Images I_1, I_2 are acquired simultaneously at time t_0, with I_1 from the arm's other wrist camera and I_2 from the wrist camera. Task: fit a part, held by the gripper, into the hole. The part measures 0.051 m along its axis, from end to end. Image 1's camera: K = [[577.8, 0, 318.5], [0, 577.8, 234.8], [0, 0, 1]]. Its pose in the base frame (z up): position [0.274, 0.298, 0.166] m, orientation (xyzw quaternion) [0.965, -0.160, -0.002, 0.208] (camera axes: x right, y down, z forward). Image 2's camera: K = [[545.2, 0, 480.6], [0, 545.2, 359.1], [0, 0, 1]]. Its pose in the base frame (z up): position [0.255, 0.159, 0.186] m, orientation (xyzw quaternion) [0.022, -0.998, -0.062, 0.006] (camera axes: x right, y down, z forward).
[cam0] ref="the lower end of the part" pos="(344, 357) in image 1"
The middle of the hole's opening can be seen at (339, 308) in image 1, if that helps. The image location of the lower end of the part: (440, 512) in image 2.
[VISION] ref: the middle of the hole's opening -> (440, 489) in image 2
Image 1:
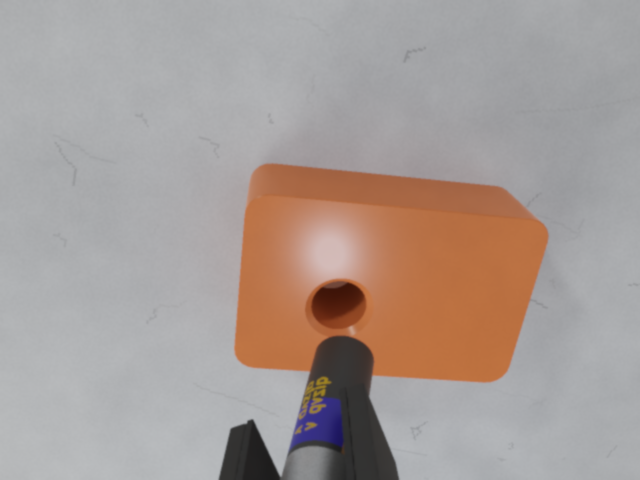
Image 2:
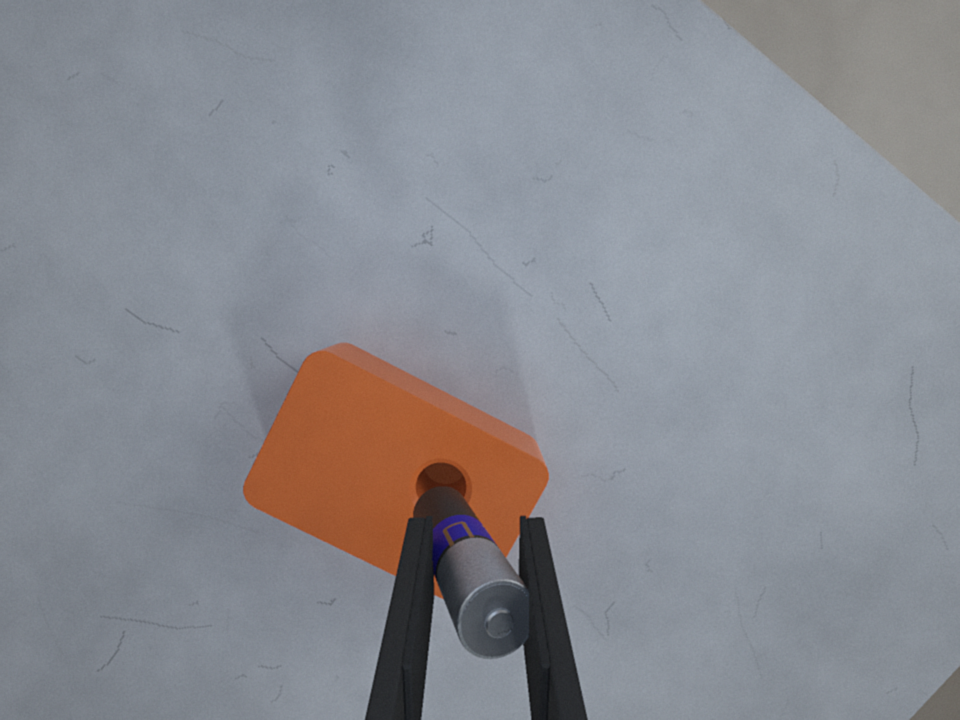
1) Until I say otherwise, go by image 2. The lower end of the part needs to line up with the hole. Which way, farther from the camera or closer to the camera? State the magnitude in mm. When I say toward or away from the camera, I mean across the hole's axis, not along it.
1.3 mm farther
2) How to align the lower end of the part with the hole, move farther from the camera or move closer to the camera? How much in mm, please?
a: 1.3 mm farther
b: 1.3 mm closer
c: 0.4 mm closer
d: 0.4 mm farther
a
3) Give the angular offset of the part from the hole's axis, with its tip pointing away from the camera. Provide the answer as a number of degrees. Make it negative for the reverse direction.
4
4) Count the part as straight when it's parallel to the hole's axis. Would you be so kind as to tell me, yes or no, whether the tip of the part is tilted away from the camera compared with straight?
Yes
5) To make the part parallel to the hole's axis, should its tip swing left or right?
right
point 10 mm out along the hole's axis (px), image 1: (343, 329)
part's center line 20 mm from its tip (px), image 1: (331, 422)
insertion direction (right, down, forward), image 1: [-0.06, -0.40, 0.91]
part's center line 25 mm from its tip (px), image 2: (463, 555)
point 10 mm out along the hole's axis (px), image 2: (438, 502)
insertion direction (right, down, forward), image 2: [-0.01, -0.12, 0.99]
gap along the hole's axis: 20.0 mm
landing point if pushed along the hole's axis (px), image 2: (444, 485)
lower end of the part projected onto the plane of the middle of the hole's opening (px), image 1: (337, 313)
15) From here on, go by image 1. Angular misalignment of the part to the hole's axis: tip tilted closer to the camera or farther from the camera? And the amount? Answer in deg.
4° closer
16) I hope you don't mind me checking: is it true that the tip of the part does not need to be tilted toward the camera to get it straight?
Yes
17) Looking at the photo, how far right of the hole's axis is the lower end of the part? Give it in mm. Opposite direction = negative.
-0.9
